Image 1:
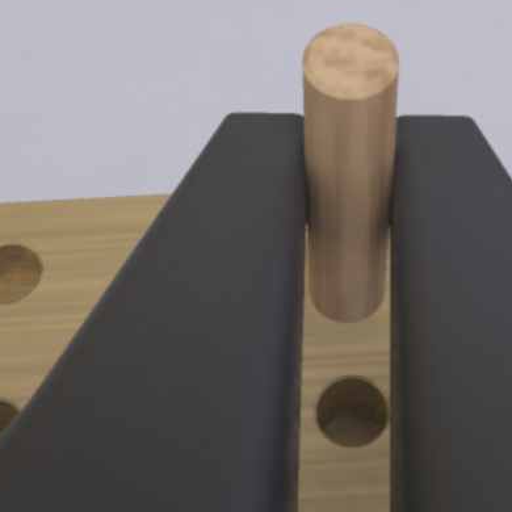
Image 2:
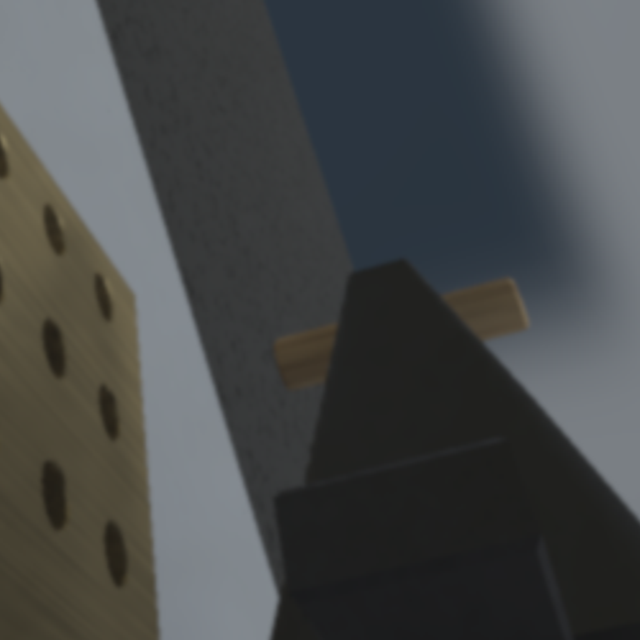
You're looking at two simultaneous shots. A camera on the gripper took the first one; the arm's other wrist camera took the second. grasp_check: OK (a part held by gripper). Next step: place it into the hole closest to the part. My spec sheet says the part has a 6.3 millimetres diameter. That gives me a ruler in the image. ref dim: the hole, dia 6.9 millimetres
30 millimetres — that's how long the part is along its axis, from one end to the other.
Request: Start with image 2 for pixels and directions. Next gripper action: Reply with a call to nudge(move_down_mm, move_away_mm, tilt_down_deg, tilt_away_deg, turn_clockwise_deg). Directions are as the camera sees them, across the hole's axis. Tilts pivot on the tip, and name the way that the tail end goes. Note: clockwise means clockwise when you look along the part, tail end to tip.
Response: nudge(0.1, 0.2, 0, -1, 0)

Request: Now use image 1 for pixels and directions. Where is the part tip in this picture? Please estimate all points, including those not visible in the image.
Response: (347, 290)

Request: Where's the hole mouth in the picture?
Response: (352, 410)

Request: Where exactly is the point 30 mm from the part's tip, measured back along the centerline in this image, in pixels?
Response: (350, 58)

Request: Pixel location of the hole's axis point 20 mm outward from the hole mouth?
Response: (350, 310)

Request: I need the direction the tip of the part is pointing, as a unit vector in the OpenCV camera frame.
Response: [-0.02, 0.64, 0.77]

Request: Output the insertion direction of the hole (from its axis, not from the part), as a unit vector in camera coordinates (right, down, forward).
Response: [0.00, 0.64, 0.77]

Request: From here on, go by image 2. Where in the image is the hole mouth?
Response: (109, 412)

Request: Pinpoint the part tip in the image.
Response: (281, 365)

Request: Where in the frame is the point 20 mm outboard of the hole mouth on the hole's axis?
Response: (256, 373)

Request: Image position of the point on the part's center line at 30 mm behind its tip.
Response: (518, 302)

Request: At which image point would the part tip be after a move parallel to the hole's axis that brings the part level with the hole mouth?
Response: (109, 411)

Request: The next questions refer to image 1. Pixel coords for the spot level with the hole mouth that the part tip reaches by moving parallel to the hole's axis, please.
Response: (349, 410)

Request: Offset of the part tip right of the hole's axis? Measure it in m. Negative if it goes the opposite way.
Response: -0.0003

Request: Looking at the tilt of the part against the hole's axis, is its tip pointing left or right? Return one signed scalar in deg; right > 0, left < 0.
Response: -1
